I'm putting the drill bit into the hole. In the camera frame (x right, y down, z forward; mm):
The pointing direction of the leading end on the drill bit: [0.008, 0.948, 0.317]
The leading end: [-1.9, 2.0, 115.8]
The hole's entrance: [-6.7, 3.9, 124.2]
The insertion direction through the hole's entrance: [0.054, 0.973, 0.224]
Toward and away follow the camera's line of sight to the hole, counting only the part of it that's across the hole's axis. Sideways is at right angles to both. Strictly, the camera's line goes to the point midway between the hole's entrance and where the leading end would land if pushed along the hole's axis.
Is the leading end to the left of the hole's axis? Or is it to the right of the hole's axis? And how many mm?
right, 4.6 mm
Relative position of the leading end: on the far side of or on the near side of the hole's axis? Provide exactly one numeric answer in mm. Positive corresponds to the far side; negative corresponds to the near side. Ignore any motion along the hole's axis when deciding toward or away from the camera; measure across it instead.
-8.0
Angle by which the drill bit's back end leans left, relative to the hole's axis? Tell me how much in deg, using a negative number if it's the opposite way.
-2
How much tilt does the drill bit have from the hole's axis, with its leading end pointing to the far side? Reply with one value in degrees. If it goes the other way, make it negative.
6
